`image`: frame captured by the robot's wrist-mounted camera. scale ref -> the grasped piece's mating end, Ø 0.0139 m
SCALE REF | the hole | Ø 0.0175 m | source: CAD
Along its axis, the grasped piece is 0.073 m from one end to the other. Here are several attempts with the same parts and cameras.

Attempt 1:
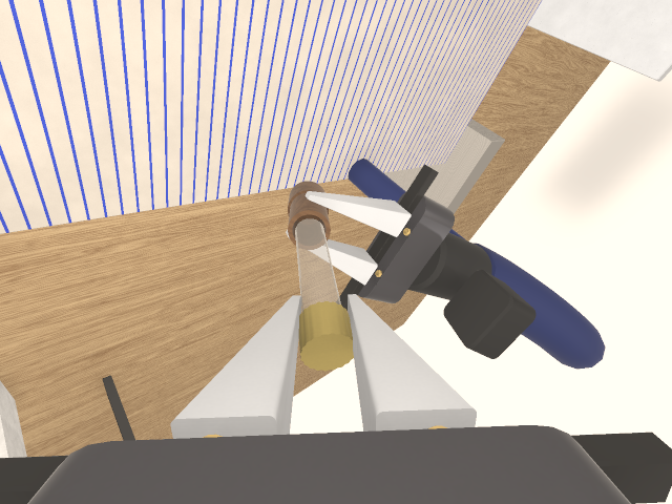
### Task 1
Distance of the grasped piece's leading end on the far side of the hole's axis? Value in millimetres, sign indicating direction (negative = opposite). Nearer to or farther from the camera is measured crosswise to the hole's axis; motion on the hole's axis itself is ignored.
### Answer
-4
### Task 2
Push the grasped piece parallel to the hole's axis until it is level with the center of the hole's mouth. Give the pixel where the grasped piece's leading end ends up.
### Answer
(309, 222)
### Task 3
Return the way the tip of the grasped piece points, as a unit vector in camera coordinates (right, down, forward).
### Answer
[-0.15, -0.56, 0.81]

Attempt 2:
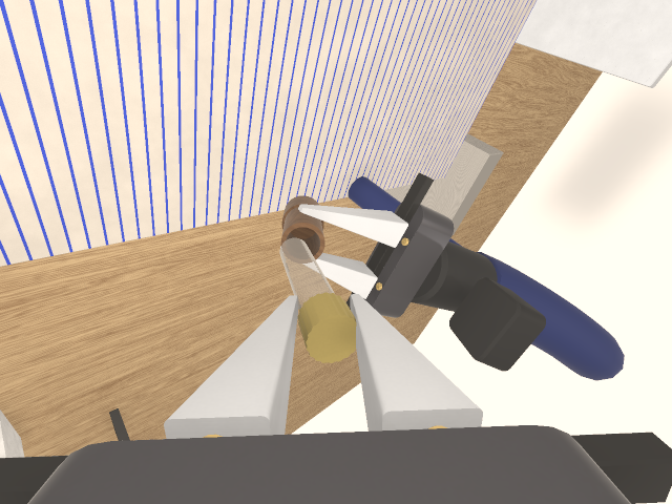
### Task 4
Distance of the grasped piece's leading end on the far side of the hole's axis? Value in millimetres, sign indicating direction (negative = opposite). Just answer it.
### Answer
2
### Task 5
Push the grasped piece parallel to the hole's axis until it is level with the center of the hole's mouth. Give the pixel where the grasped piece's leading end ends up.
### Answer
(293, 247)
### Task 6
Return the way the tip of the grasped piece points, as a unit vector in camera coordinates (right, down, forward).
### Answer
[-0.28, -0.37, 0.89]

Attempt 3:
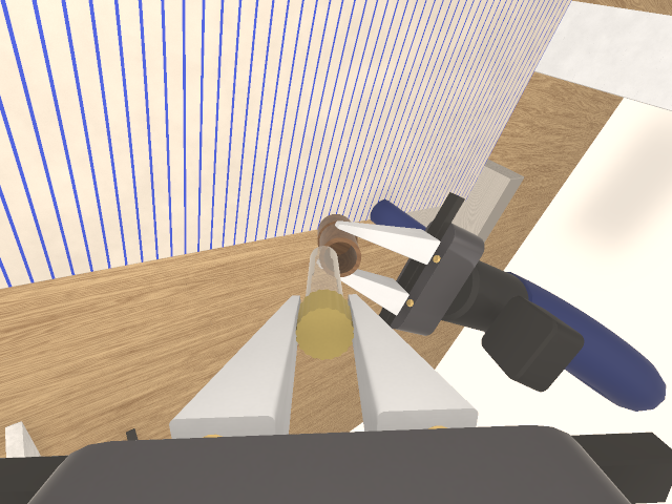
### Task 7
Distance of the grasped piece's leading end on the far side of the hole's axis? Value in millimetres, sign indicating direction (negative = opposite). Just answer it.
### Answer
-3
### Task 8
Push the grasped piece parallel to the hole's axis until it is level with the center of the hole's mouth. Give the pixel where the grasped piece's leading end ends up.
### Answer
(323, 254)
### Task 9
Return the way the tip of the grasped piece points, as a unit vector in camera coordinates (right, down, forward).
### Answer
[-0.04, -0.29, 0.96]

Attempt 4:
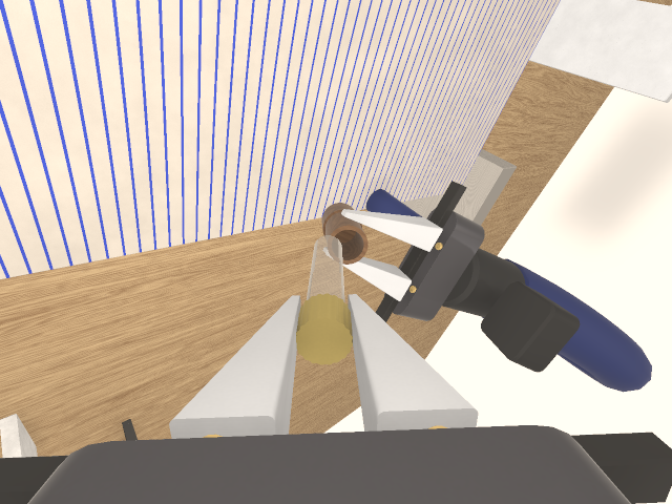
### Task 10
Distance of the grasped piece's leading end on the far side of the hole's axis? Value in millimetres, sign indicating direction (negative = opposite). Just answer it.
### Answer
-5
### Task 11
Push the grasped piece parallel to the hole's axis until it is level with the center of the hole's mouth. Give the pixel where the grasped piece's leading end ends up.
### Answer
(327, 240)
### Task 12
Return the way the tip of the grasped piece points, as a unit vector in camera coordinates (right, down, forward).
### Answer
[0.00, -0.40, 0.92]

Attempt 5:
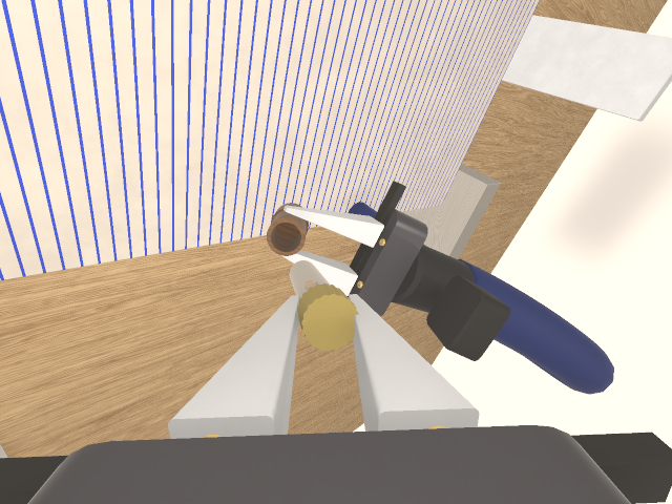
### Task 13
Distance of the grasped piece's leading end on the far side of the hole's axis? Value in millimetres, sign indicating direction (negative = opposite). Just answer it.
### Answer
11
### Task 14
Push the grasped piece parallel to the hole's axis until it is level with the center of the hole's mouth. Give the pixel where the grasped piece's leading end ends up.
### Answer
(304, 258)
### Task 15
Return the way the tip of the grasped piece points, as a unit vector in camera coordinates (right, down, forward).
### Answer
[-0.21, -0.13, 0.97]

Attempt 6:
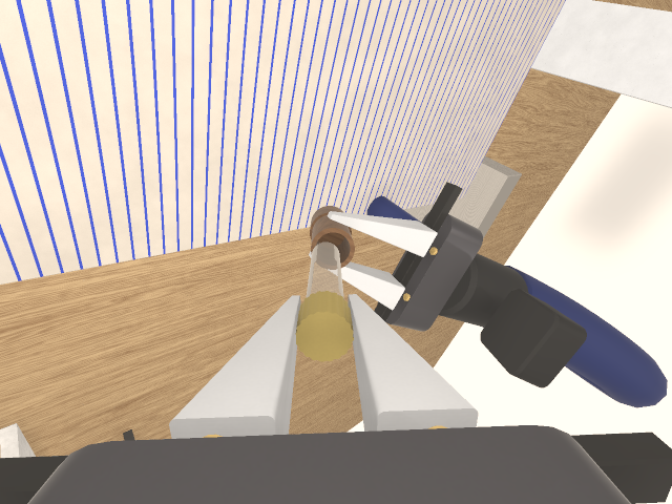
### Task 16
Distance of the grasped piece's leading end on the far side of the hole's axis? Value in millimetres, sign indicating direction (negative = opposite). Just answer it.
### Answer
2
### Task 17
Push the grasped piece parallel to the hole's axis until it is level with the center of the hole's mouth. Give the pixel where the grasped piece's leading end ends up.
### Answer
(325, 254)
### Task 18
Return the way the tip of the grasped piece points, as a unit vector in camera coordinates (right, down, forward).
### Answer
[-0.02, -0.33, 0.94]

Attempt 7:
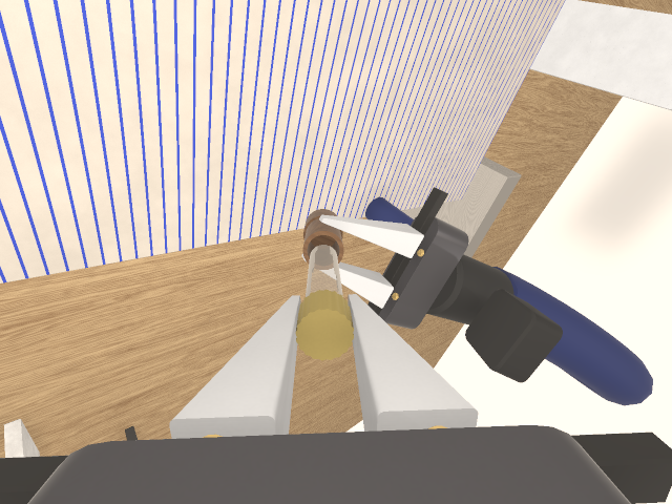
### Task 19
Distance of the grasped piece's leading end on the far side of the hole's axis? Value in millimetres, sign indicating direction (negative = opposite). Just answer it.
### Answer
0
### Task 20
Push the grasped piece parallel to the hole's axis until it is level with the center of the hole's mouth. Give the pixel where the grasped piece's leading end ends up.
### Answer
(323, 250)
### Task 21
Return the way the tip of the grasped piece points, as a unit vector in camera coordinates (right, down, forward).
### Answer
[-0.04, -0.30, 0.95]

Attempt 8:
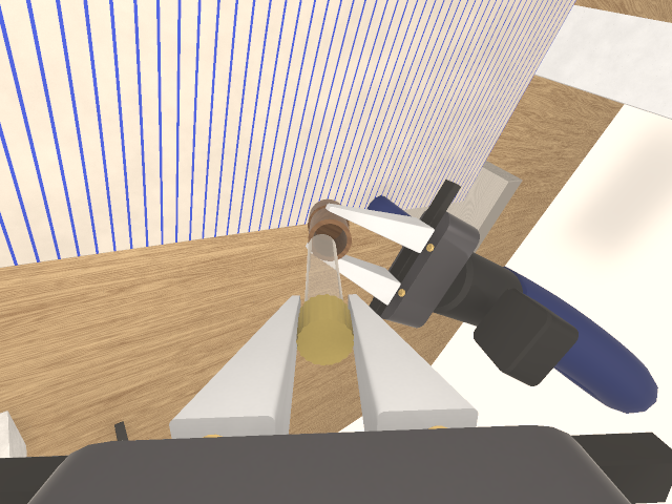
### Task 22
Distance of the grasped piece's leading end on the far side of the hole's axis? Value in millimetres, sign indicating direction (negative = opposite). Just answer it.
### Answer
2
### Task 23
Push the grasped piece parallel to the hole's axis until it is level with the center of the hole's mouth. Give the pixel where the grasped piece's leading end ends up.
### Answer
(321, 244)
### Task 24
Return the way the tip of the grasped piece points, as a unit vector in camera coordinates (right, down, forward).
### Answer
[-0.05, -0.41, 0.91]
